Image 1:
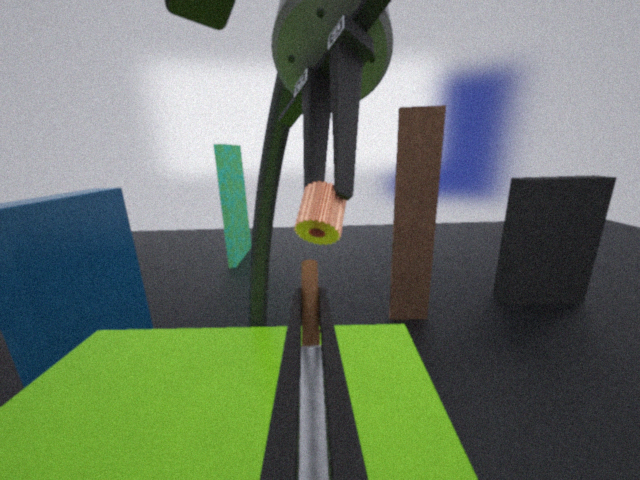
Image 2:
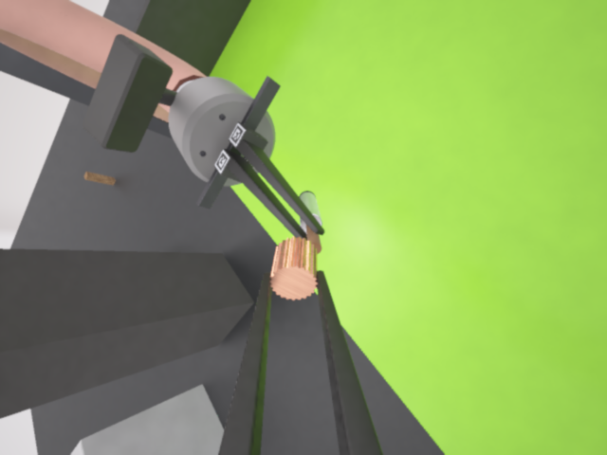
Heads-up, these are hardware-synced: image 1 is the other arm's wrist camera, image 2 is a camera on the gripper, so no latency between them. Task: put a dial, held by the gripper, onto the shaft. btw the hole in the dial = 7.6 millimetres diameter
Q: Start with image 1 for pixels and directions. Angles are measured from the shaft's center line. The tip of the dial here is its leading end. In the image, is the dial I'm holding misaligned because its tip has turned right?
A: No
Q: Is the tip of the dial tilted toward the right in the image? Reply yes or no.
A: no
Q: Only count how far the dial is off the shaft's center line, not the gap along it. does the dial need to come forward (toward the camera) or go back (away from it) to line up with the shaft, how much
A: back, 9.8 mm
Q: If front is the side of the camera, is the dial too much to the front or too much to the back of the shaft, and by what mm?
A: Too much to the front, 9.8 mm.
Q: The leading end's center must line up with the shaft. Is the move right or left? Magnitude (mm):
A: 3.8 mm left
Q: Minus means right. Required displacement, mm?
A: 3.8 mm
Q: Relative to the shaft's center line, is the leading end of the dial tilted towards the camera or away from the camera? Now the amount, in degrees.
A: 4° towards
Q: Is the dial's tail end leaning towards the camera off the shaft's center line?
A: No
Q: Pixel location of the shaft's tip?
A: (309, 262)
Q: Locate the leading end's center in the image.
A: (317, 233)
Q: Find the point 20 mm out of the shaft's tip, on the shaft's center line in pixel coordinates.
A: (308, 224)
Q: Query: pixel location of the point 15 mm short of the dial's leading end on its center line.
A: (323, 205)
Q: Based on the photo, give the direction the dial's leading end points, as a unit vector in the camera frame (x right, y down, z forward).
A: [-0.18, 0.85, -0.49]
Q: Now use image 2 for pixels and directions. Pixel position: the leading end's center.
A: (296, 253)
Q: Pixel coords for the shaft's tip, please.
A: (315, 248)
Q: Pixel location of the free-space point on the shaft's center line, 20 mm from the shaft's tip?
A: (318, 267)
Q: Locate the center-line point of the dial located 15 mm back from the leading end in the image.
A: (294, 274)
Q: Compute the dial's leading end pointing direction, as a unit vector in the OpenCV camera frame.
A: [0.04, -0.56, 0.83]
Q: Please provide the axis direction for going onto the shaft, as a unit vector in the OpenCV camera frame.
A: [-0.03, -0.37, 0.93]
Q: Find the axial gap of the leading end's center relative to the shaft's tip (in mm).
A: 10.0
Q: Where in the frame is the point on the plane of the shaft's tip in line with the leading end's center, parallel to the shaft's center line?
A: (296, 244)
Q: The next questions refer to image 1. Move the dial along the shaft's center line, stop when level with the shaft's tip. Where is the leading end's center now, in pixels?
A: (317, 253)
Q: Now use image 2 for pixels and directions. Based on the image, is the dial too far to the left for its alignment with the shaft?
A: Yes
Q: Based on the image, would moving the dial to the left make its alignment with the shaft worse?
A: Yes
